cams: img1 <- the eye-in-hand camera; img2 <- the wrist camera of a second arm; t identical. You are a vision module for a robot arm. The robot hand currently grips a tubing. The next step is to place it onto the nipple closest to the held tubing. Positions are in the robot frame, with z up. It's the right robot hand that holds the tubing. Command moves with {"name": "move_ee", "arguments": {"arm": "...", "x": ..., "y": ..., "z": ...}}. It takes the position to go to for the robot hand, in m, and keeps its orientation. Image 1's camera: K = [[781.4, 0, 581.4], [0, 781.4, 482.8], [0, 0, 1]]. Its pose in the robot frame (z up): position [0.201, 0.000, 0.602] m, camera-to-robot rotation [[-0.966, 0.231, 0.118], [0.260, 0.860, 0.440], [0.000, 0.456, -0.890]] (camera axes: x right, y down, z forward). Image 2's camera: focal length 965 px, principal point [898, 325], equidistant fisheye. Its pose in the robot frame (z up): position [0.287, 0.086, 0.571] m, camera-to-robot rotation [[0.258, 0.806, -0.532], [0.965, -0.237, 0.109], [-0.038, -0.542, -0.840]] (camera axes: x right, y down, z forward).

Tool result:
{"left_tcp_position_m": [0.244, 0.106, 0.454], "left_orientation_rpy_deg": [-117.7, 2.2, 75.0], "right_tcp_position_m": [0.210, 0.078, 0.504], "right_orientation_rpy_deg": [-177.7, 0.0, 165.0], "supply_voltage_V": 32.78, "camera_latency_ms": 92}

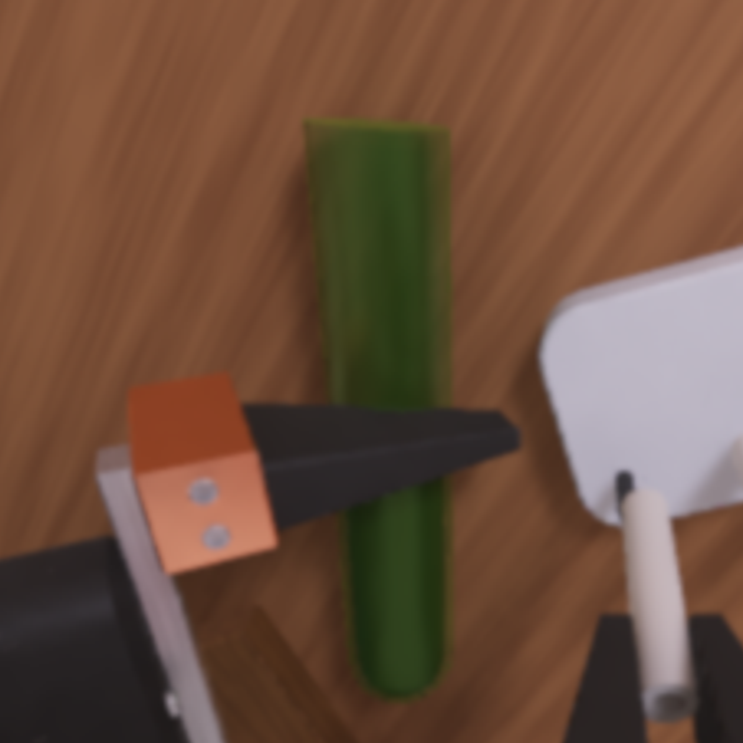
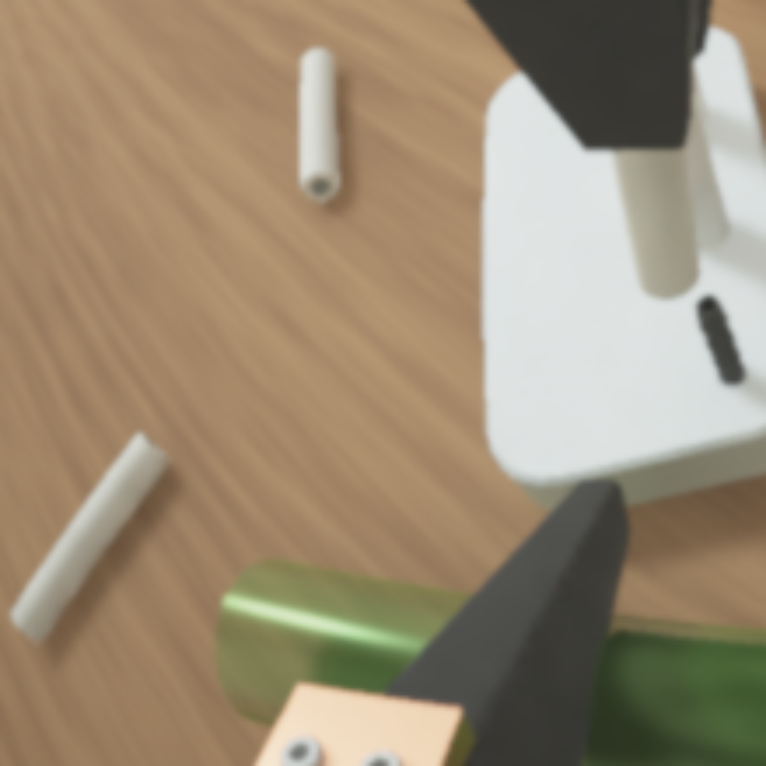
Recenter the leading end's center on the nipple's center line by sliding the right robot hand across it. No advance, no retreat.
{"name": "move_ee", "arguments": {"arm": "right", "x": 0.214, "y": 0.082, "z": 0.504}}

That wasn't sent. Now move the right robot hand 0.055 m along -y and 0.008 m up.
{"name": "move_ee", "arguments": {"arm": "right", "x": 0.210, "y": 0.023, "z": 0.512}}
